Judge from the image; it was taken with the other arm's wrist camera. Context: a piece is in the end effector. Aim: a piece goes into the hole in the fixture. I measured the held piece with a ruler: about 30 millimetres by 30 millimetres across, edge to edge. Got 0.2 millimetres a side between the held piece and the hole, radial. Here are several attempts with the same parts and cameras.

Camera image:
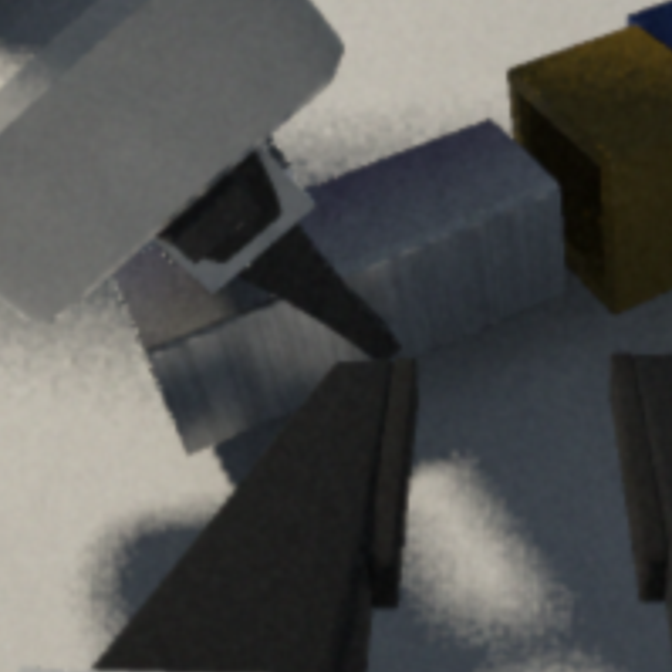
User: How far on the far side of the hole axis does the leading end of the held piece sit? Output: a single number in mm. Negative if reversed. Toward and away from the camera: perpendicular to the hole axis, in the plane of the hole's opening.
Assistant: 0
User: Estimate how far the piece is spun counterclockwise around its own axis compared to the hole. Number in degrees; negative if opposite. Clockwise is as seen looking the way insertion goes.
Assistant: 0
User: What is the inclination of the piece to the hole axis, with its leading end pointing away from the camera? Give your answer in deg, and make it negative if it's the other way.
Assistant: 0
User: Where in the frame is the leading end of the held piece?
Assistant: (526,205)

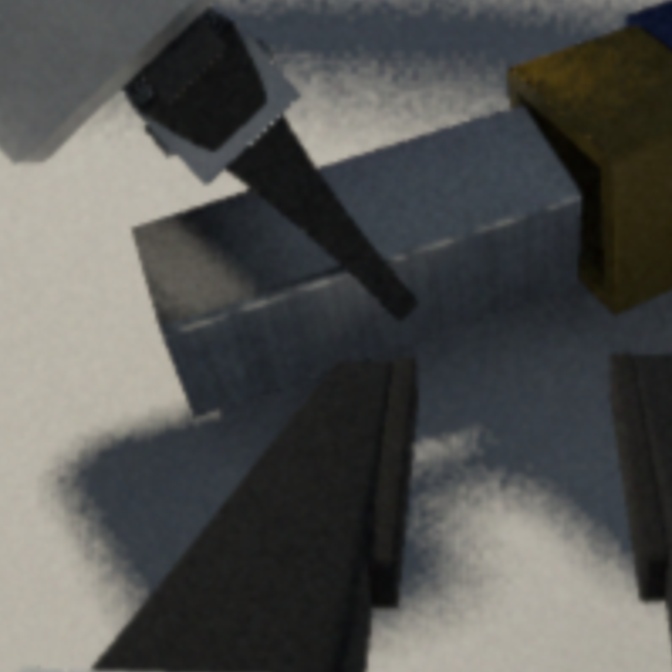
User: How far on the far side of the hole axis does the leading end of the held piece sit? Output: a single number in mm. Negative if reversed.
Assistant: 0
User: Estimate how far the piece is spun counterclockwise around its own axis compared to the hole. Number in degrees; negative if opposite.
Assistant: -9
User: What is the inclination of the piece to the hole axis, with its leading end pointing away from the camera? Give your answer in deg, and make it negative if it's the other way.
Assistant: -5
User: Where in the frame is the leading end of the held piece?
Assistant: (548,196)

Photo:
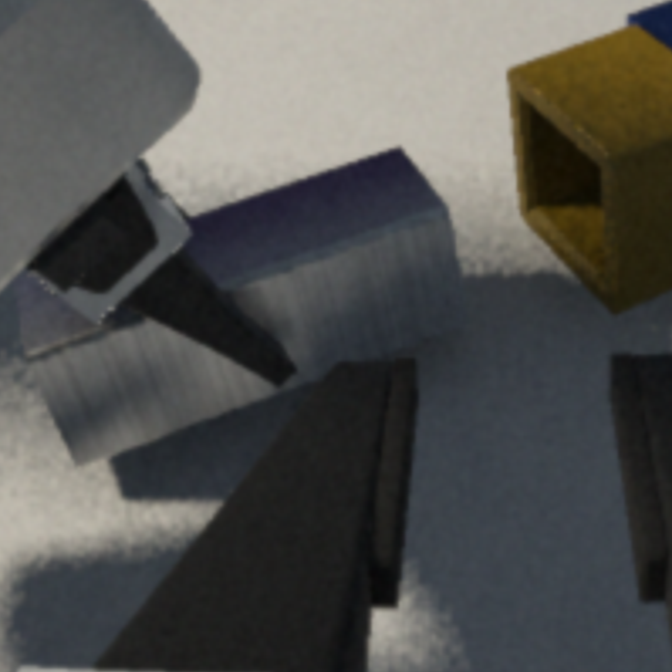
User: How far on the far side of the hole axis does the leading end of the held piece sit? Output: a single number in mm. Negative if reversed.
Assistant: 3
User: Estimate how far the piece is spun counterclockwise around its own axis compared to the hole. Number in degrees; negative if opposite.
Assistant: 5
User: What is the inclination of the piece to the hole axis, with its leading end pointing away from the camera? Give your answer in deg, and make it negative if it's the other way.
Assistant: -3
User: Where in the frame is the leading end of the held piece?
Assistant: (433,233)

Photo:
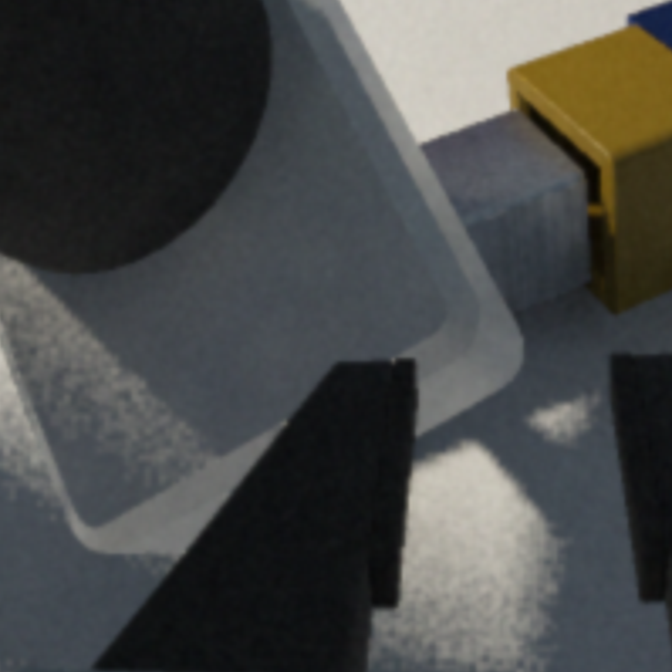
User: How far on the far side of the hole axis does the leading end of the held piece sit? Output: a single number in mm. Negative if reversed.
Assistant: 0
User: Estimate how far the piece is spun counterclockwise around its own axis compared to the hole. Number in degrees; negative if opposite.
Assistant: 0
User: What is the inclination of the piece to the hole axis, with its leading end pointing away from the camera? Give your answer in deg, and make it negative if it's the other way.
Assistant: 0
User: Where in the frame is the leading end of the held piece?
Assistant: (551,195)

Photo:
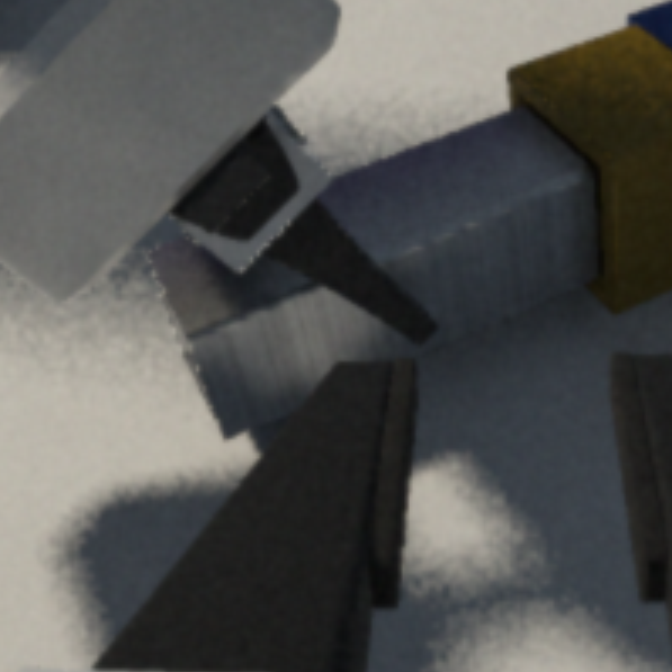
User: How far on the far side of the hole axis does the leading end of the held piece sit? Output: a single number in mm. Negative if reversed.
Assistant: 0
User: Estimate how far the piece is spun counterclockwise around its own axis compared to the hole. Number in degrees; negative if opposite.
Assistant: 0
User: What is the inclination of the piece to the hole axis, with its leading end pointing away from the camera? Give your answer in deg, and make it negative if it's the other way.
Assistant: 0
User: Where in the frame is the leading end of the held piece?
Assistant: (558,191)

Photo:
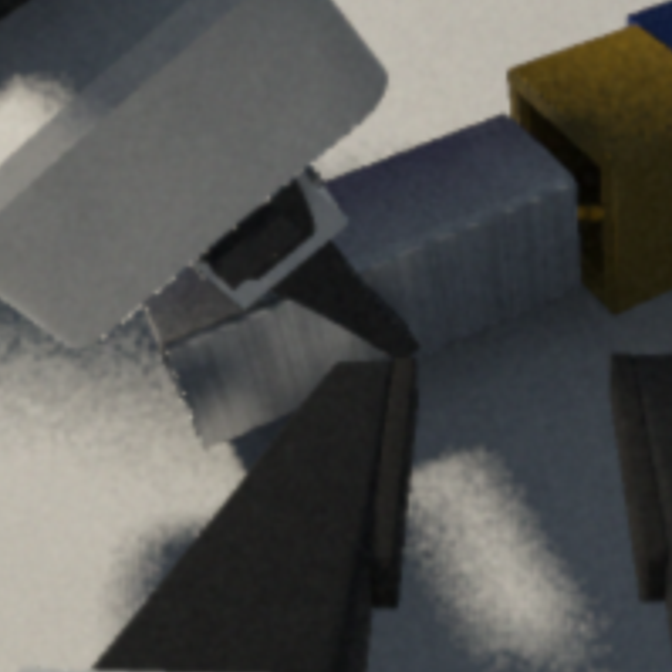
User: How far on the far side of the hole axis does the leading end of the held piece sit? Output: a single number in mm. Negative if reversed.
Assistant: 0
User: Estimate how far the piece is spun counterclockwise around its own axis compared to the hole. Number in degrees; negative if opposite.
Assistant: 0
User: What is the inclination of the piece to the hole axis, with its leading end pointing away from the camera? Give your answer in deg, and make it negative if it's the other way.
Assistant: 0
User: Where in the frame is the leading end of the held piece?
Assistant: (541,199)

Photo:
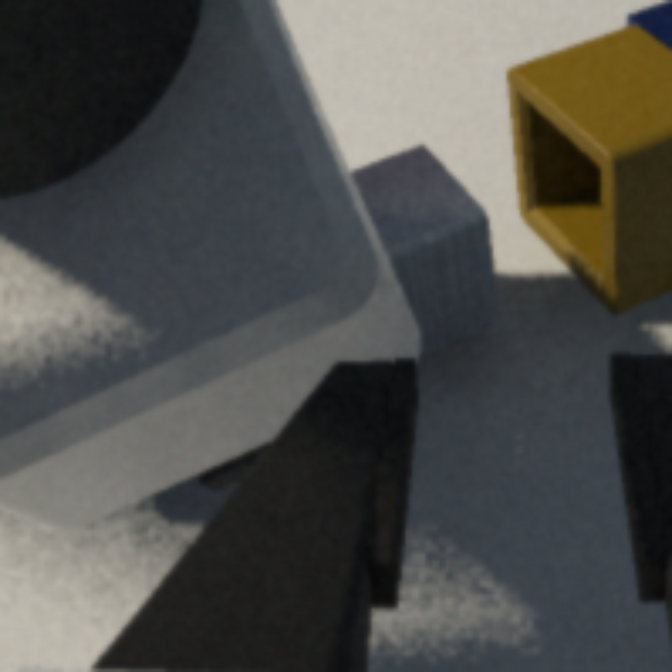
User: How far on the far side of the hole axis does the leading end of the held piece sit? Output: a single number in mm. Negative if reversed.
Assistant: 0
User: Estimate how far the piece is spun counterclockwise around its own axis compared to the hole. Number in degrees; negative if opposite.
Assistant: 0
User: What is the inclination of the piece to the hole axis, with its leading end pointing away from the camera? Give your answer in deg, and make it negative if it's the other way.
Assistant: 0
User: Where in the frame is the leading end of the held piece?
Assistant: (460,232)

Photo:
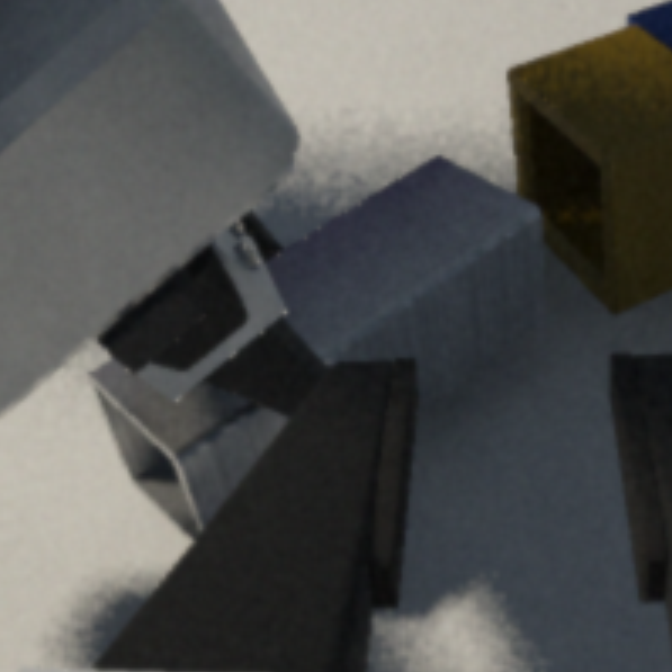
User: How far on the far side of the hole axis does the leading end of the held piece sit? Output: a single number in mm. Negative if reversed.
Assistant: -3
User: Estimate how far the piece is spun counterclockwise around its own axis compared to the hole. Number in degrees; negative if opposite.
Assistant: 0
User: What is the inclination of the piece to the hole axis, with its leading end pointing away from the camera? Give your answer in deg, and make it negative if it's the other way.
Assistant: 14
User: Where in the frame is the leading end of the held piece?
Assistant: (489,238)
